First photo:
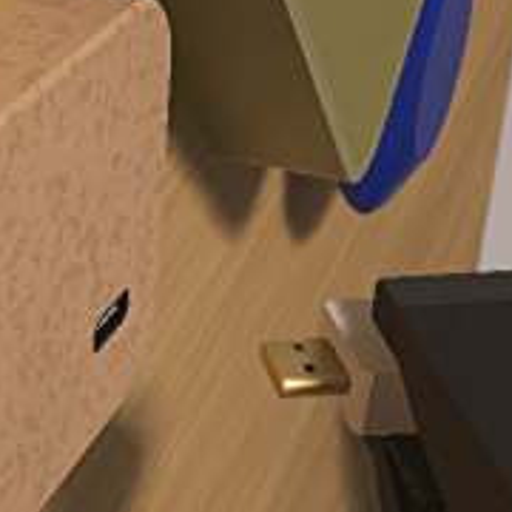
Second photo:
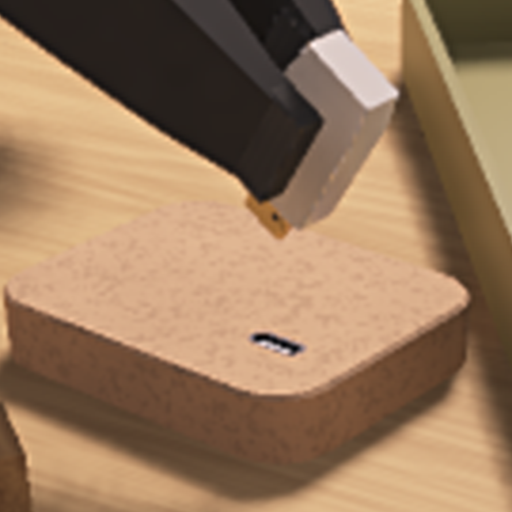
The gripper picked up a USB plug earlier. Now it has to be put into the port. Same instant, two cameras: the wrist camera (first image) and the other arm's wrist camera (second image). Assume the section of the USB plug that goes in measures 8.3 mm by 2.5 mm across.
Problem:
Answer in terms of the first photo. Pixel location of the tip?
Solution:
(270, 369)
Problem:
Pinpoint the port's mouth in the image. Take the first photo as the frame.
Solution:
(111, 320)
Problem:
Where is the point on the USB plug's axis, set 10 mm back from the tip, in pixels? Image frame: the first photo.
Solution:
(367, 364)
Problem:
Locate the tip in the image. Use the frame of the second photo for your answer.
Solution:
(264, 219)
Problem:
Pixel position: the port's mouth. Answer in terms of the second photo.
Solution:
(277, 343)
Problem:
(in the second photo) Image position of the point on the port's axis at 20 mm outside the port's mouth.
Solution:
(272, 218)
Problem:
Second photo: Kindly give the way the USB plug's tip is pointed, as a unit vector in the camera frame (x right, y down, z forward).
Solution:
[-0.40, 0.46, 0.79]
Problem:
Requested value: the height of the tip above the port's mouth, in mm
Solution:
18.8
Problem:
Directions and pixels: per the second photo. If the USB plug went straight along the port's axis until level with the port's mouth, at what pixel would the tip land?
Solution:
(268, 336)
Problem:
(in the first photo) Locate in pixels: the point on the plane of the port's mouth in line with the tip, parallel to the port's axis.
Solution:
(101, 323)
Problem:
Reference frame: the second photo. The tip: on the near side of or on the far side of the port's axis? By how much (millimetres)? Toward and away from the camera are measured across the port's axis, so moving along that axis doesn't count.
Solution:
2.6 mm to the far side
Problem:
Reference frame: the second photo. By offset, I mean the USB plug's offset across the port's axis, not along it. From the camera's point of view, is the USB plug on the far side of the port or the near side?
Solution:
The far side
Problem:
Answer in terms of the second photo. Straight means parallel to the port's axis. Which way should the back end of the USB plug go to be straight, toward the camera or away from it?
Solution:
Away from the camera, by 25°.
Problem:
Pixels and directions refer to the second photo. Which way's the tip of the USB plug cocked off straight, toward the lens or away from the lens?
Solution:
Away
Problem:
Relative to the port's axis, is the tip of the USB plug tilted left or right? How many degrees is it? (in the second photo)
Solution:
24° left
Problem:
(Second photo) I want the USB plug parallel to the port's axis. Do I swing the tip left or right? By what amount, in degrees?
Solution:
24° right
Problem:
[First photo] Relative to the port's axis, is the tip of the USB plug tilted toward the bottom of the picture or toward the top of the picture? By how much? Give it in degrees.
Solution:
18° down
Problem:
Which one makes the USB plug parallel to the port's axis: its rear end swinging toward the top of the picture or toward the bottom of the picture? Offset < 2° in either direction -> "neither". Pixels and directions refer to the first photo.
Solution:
Down
